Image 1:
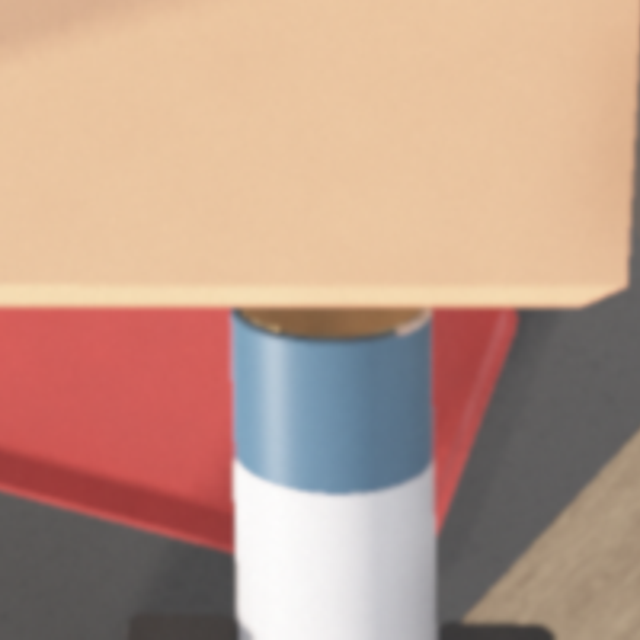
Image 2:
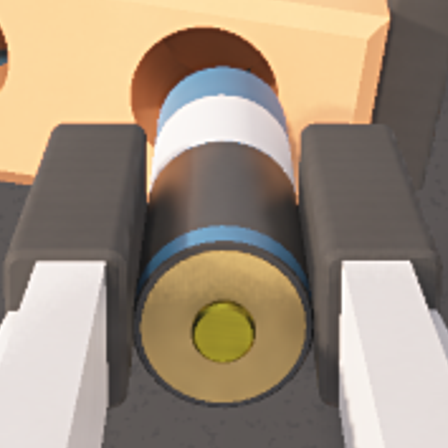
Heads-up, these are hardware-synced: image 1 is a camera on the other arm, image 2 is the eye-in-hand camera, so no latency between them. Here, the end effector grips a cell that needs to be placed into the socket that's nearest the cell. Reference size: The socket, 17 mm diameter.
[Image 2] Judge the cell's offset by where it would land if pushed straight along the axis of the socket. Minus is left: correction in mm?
-2.5 mm

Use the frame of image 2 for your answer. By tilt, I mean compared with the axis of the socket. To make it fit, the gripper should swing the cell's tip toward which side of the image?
Right

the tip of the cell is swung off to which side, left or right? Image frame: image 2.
left

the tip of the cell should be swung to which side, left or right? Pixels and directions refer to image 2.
right

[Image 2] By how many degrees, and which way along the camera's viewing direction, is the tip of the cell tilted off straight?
2° away from the camera

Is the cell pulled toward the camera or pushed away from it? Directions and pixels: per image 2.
pushed

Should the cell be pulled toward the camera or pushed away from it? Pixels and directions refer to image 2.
pulled
